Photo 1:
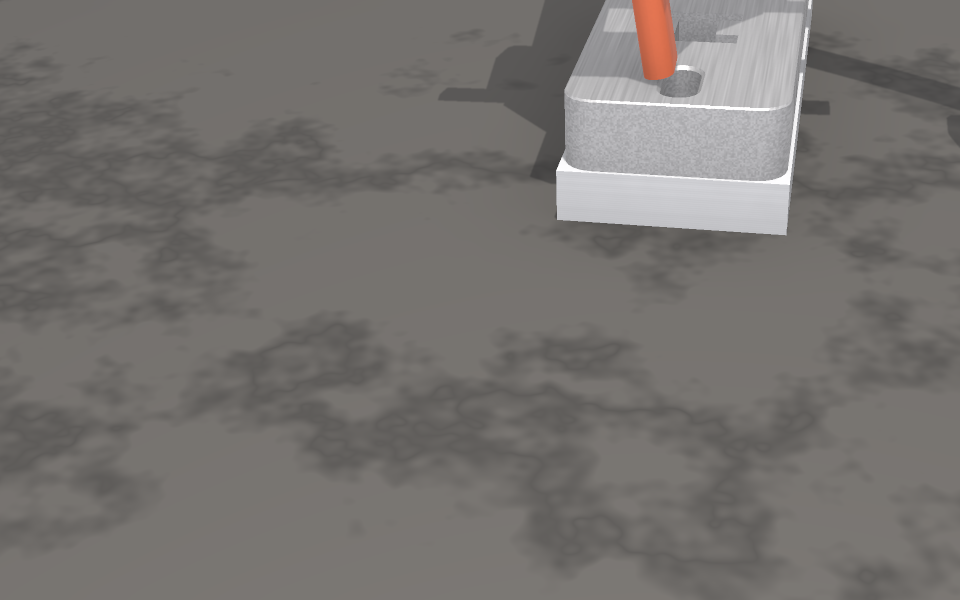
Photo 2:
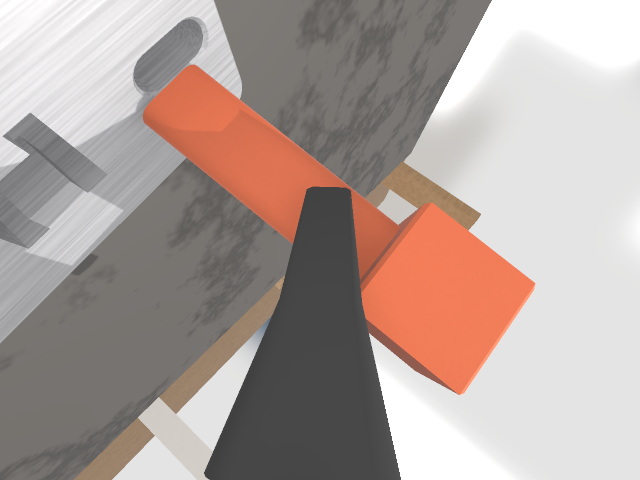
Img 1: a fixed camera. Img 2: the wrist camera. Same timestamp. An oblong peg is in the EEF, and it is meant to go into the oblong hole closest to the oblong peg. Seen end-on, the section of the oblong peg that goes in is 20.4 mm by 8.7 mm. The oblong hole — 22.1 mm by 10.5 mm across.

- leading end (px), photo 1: (660, 66)
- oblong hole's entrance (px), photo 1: (681, 81)
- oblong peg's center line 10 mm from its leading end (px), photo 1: (655, 33)
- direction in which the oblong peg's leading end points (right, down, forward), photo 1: [0.20, 0.86, 0.47]
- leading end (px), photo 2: (172, 95)
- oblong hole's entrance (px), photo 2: (172, 58)
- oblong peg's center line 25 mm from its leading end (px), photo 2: (246, 154)
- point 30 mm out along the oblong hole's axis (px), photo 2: (262, 122)
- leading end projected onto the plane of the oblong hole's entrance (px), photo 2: (167, 91)
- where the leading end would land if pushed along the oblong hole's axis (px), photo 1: (660, 72)
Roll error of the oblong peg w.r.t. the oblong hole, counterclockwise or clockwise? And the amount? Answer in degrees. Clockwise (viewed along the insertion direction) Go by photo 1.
2 deg counterclockwise
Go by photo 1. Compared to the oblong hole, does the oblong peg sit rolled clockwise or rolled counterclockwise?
counterclockwise
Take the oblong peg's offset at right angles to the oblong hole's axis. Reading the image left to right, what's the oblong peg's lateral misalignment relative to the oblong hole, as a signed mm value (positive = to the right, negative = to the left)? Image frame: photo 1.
-6 mm
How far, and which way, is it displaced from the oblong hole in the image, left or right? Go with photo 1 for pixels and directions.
6 mm left
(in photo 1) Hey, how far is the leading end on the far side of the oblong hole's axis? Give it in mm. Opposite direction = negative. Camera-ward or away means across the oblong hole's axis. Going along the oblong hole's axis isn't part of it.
6
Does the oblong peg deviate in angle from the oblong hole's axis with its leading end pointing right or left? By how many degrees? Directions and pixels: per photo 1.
9 deg right
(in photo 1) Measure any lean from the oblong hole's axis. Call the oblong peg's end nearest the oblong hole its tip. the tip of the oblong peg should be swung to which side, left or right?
left
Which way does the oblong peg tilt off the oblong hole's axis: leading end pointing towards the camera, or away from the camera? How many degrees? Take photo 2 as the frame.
9 deg towards
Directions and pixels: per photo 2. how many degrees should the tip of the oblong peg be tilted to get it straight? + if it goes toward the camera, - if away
-9°
